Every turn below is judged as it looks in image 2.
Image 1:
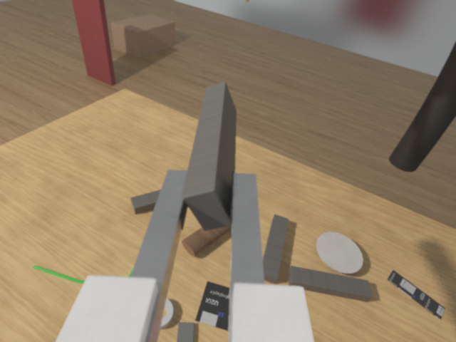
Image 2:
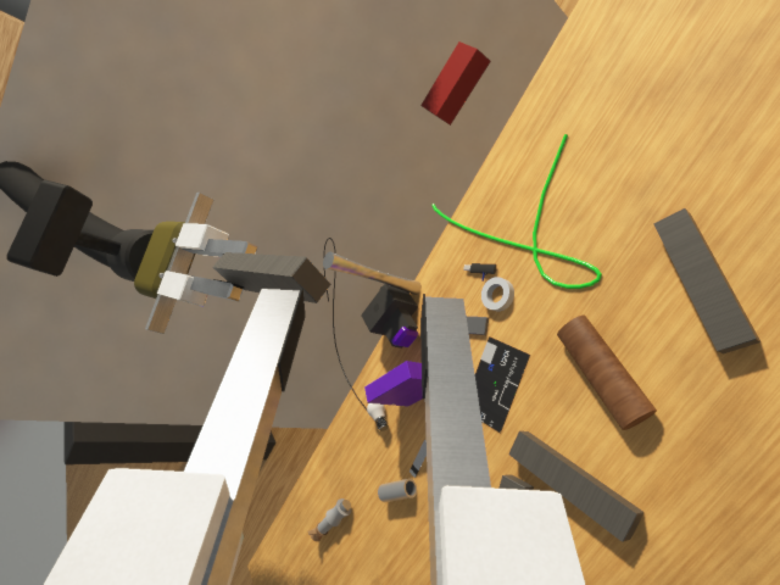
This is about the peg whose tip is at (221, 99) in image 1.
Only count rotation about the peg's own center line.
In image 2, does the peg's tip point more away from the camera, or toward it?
toward
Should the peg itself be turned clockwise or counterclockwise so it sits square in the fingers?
counterclockwise
